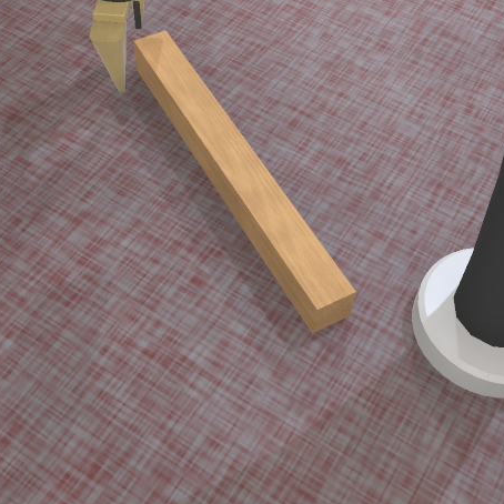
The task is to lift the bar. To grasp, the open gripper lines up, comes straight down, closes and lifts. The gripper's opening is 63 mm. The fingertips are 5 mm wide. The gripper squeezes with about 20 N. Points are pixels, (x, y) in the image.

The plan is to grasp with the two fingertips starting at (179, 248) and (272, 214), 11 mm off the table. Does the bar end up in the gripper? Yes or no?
No
